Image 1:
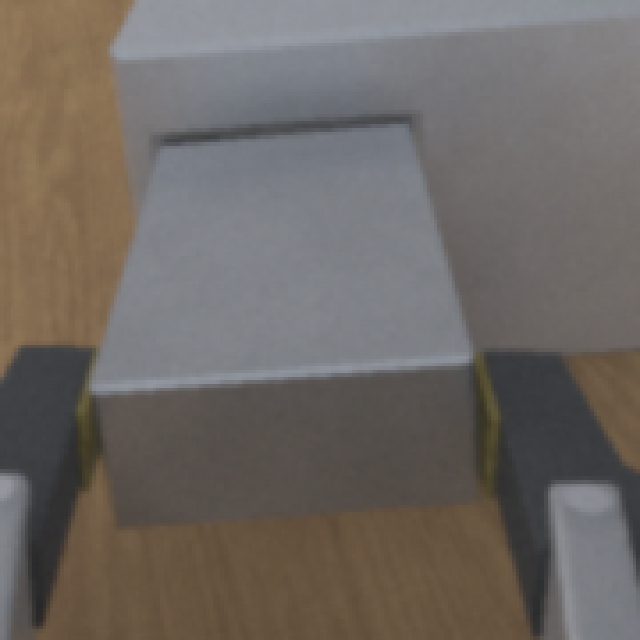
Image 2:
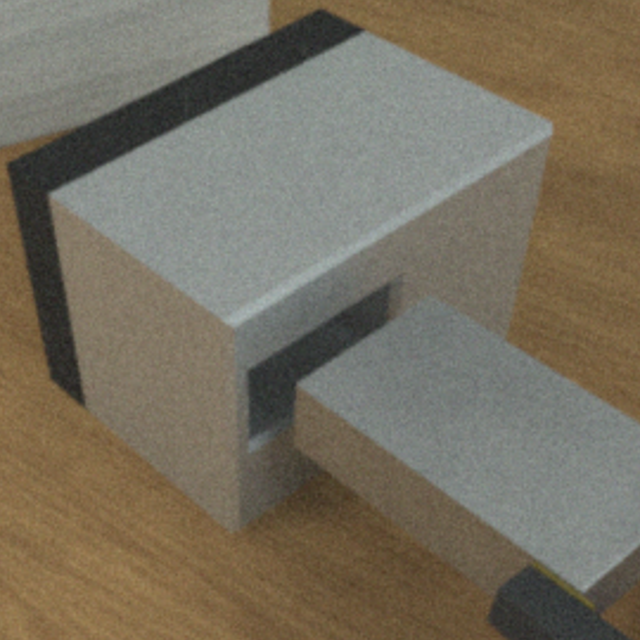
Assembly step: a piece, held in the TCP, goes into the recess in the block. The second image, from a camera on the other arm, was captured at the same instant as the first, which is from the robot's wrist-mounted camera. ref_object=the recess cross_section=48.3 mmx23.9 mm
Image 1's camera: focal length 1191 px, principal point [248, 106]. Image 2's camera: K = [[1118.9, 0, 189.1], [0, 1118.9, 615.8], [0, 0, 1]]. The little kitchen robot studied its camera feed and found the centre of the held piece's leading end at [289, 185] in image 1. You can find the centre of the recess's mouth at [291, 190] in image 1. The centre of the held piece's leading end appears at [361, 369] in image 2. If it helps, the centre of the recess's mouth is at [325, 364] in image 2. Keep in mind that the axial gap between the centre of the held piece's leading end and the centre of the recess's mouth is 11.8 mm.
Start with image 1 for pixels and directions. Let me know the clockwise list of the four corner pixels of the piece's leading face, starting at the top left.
[165, 148], [404, 125], [411, 222], [178, 243]

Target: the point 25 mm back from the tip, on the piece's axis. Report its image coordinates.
[289, 244]

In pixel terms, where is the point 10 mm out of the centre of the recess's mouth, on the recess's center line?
[291, 211]

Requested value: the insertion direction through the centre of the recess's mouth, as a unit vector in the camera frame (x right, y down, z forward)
[0.03, -0.32, 0.95]

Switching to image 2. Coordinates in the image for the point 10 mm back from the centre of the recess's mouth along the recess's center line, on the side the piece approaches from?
[353, 384]

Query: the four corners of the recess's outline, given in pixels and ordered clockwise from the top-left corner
[253, 373], [397, 282], [389, 356], [254, 445]

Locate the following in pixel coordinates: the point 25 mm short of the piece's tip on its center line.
[438, 422]

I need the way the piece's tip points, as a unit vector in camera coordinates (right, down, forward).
[-0.64, -0.60, 0.48]

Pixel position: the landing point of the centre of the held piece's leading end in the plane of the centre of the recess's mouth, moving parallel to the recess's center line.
[327, 345]

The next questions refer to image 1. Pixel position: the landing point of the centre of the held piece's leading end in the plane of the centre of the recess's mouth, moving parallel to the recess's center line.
[289, 162]

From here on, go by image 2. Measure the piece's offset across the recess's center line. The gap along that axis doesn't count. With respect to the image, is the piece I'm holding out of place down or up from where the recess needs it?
up

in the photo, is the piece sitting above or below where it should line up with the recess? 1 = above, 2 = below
1

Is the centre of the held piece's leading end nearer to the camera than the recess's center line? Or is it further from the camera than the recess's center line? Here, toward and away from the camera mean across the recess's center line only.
Nearer

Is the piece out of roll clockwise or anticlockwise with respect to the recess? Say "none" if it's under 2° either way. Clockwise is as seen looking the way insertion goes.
none

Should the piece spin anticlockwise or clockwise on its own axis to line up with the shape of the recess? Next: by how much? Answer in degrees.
Clockwise, 1°

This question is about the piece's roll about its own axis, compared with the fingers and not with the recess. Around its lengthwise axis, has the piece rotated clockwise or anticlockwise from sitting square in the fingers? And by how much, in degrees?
Anticlockwise, 6°
